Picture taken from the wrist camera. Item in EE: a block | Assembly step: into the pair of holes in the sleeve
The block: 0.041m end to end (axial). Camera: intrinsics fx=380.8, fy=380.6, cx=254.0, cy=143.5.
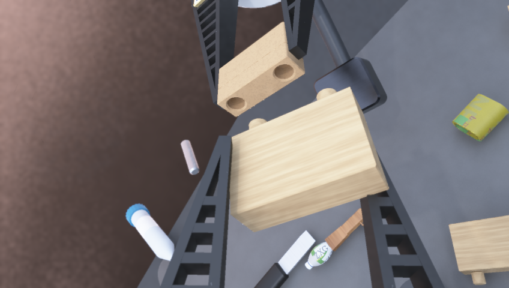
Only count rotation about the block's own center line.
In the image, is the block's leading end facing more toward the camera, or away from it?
Away
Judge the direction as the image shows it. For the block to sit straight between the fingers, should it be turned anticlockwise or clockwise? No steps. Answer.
Clockwise
